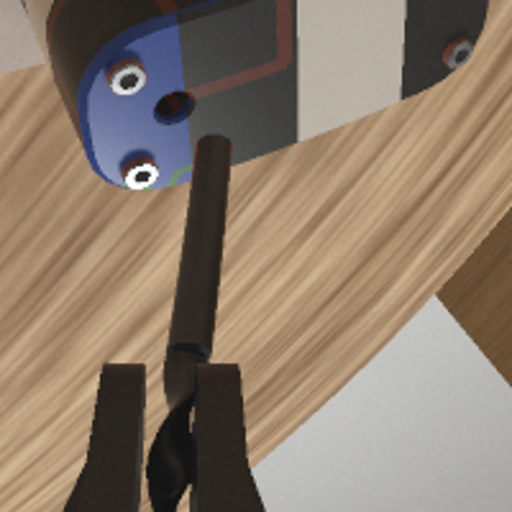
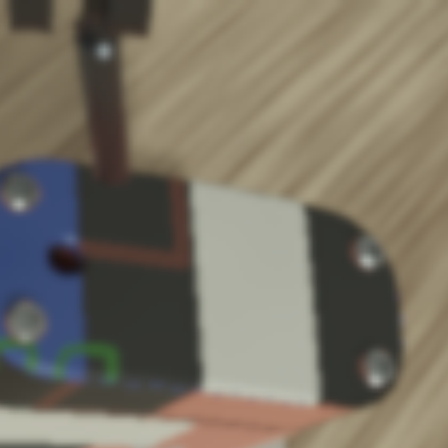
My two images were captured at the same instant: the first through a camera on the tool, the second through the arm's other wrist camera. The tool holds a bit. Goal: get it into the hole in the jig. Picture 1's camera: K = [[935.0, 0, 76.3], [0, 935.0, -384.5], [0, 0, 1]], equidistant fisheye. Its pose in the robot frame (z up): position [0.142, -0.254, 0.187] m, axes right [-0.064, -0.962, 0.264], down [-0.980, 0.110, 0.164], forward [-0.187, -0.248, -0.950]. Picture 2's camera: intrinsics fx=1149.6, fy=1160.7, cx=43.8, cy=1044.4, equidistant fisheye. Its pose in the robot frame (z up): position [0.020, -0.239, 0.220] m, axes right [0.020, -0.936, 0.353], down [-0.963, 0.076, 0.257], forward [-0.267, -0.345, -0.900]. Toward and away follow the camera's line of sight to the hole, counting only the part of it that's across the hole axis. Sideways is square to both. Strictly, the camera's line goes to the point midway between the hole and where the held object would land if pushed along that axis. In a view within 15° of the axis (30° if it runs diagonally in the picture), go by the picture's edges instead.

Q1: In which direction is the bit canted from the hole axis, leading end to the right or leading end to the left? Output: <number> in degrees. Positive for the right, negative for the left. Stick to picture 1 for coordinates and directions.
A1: 25

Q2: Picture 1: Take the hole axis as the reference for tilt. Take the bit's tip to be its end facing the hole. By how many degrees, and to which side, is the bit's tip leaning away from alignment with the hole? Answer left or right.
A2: 25 degrees, right

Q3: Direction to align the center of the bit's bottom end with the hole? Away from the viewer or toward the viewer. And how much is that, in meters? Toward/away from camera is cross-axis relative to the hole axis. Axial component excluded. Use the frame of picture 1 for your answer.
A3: 0.0046 m away

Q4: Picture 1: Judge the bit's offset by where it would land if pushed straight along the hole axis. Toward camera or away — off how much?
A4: 4.6 mm toward the camera.
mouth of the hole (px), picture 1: (174, 107)
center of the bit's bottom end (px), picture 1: (214, 144)
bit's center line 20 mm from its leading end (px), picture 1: (195, 303)
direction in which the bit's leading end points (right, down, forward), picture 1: [0.19, -0.22, 0.96]
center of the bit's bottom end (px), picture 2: (112, 171)
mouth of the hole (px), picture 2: (66, 257)
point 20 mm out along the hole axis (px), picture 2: (151, 182)
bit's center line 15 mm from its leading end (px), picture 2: (104, 98)
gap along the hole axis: 0.0121 m
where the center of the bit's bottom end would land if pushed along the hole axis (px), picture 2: (65, 216)
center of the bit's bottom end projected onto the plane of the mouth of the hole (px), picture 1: (172, 75)

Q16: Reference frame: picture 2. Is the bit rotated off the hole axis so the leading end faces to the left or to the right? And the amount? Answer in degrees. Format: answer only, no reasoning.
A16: 19° right
